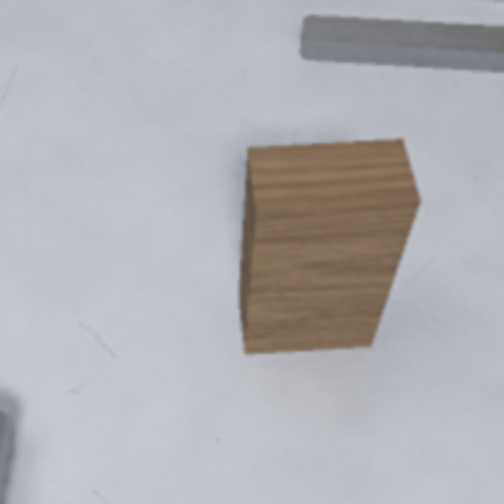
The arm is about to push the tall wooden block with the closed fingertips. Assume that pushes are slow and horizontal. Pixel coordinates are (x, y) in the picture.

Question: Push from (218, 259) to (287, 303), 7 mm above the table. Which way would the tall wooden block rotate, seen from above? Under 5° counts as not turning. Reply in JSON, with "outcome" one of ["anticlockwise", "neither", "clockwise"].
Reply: {"outcome": "anticlockwise"}
